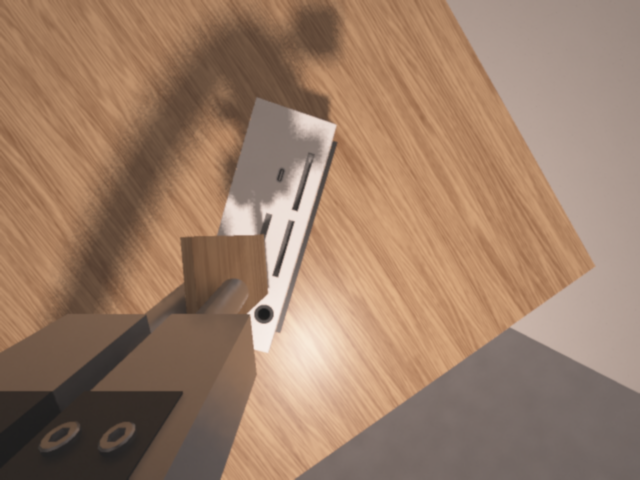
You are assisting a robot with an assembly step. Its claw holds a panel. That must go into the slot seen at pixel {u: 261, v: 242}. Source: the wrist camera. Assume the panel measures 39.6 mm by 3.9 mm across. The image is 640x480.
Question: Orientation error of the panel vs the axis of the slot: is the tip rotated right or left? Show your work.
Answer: Tip at (263, 264)
50 mm back along its center line: (232, 278)
If it were straight, that would be at (242, 281)
The difference has a component of 10.3 px left
At about 2.22 px/mm, that's 10.3 / 2.22 = 4.6 mm
Its rear end leans asin(4.6 / 50) = 5° that way, so its tip points right
=> Right
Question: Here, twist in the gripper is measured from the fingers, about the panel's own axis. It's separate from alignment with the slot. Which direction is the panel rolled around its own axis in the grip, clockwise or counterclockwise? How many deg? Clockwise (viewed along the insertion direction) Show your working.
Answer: Across its tip, its midline runs from (261, 234) to (265, 294)
Square in the fingers, that would run from (263, 234) to (263, 294)
So it's rolled about 4° counterclockwise
=> Counterclockwise, 4°
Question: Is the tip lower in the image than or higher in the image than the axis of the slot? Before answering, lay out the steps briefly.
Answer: Tip at (263, 264), slot at (261, 242)
Gap along the axis ≈ 3.5 mm
Pushed straight in, it lands at (264, 263)
Its miss has a component of 21.5 px down in the image
Scale that way ≈ 1.47 px/mm
Offset = 21.5 / 1.47 = 14.6 mm
=> Lower
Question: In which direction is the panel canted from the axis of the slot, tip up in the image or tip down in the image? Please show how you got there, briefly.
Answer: Tip at (263, 264)
50 mm back along its center line: (232, 278)
If it were straight, that would be at (242, 281)
The difference has a component of 3.1 px up in the image
At about 2.14 px/mm, that's 3.1 / 2.14 = 1.4 mm
Its rear end leans asin(1.4 / 50) = 2° that way, so its tip points down in the image
=> Down
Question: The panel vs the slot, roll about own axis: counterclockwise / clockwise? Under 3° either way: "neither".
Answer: Counterclockwise
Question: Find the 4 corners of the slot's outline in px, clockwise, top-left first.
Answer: (266, 212), (272, 214), (256, 271), (249, 269)
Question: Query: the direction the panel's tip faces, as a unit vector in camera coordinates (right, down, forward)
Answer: [0.02, -0.03, 1.00]
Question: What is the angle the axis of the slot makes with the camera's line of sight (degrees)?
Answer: 12°
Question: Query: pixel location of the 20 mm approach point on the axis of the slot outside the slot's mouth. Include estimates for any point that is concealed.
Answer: (254, 244)
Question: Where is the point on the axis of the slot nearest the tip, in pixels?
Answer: (259, 242)
